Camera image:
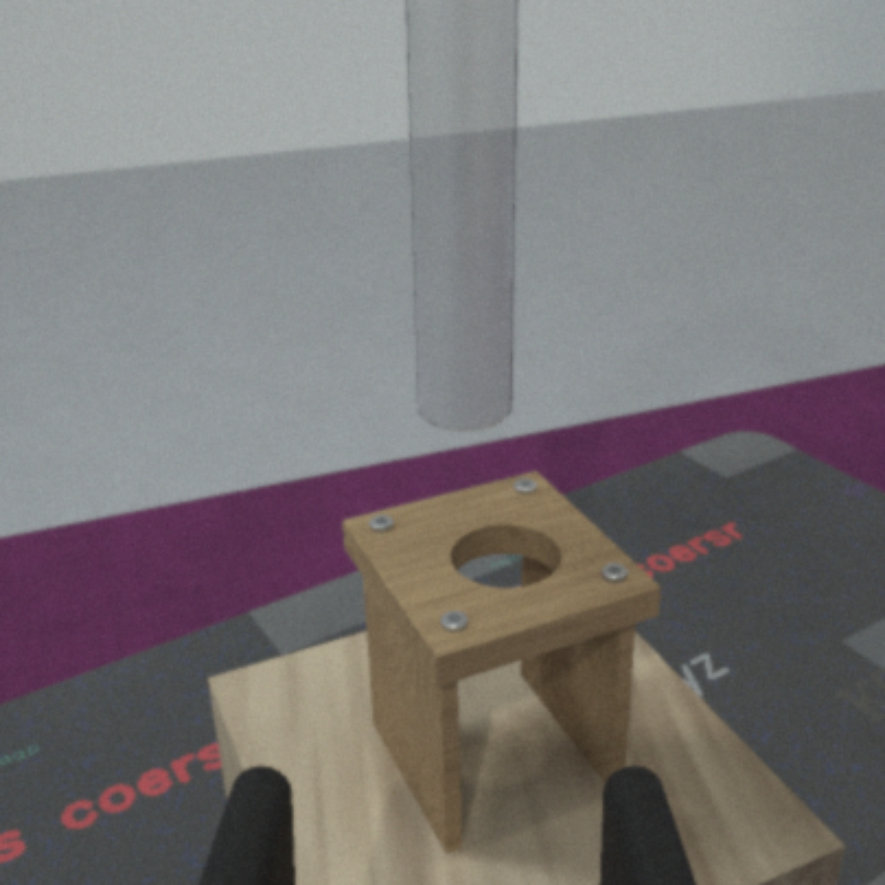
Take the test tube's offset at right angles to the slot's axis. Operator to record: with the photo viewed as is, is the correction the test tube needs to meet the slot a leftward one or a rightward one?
Rightward

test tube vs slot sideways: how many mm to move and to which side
6.8 mm, right

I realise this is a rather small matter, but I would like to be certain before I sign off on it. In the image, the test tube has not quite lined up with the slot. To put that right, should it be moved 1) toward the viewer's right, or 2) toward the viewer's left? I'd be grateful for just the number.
1

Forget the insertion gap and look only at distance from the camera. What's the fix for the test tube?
Move it toward the camera.

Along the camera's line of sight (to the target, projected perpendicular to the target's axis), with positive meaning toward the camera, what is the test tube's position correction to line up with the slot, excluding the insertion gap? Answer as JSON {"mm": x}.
{"mm": 5.3}
